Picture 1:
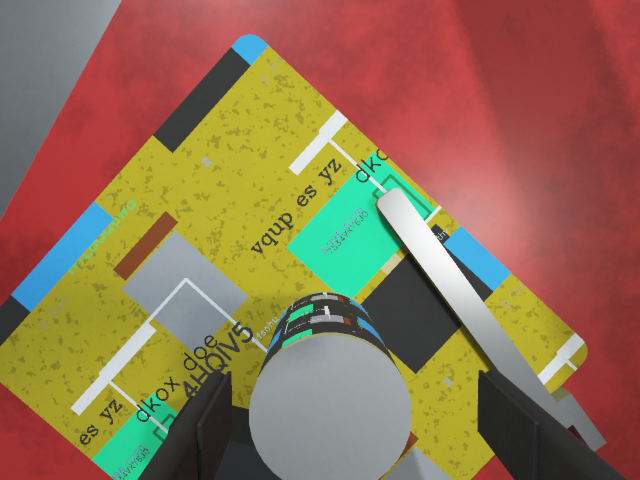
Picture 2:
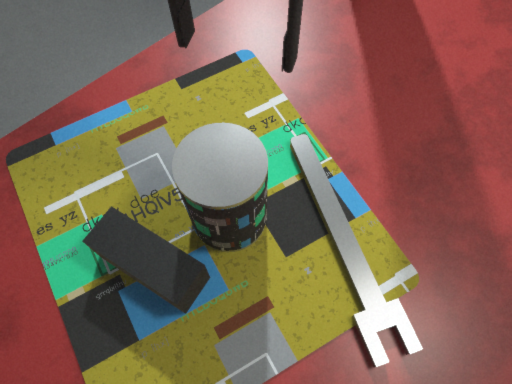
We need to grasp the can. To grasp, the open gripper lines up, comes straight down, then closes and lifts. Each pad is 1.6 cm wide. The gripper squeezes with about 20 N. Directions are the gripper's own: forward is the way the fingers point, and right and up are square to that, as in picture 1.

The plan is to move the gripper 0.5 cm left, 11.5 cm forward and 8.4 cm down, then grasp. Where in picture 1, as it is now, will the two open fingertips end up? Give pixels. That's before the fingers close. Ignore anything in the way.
[268, 456] and [384, 455]

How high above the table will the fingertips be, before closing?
7.2 cm

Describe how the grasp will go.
A finger catches its edge, and pushes it aside.
